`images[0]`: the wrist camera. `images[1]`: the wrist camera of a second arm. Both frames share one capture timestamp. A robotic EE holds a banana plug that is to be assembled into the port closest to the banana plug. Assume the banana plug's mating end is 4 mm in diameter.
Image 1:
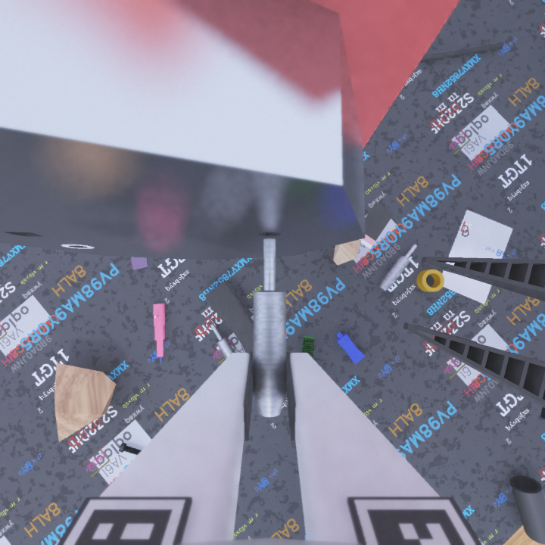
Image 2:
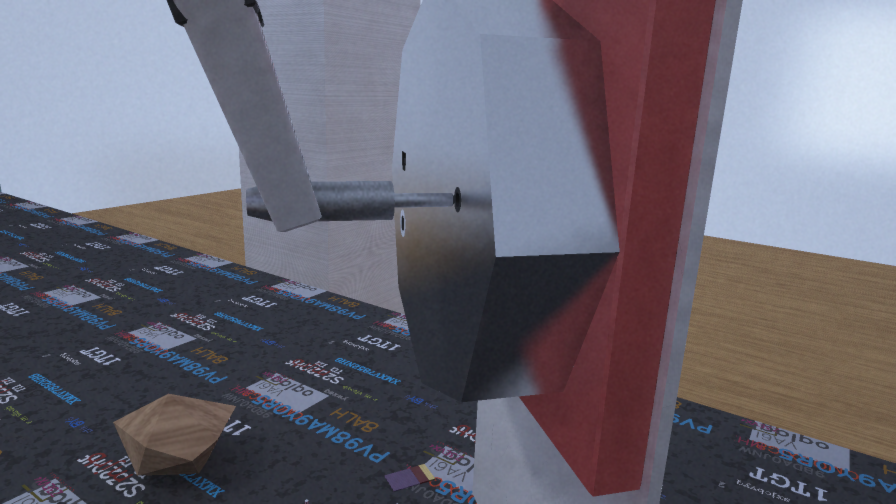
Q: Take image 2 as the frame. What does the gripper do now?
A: It's lined up and straight, so guide it straight in.
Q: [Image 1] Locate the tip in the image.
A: (269, 238)
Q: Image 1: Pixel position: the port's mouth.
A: (269, 234)
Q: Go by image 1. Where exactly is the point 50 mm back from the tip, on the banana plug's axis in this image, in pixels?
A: (269, 391)
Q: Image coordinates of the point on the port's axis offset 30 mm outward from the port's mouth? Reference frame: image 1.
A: (269, 324)
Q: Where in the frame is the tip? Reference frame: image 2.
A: (453, 199)
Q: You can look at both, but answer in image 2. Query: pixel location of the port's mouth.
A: (457, 199)
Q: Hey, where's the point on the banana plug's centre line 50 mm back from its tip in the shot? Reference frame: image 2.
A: (272, 202)
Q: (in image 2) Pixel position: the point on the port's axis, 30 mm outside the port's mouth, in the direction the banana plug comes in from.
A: (353, 201)
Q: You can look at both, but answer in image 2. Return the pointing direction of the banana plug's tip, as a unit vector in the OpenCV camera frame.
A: [0.97, -0.04, 0.25]
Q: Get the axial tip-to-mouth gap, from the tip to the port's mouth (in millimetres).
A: 1.3 mm
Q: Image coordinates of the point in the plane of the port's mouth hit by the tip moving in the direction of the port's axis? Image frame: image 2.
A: (457, 199)
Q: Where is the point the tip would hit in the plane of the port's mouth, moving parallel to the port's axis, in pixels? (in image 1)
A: (269, 234)
